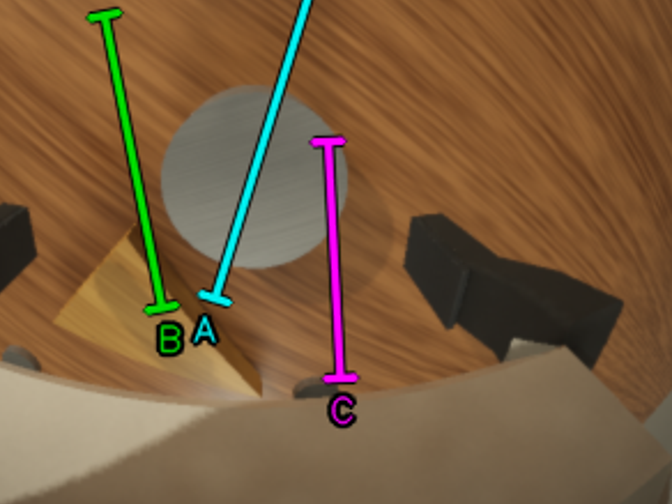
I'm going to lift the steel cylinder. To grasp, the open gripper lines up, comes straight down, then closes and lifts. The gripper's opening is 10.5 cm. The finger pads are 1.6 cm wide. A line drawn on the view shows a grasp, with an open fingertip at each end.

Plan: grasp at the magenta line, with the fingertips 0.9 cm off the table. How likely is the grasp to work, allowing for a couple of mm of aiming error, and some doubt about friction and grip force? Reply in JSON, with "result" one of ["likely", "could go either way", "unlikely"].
{"result": "unlikely"}
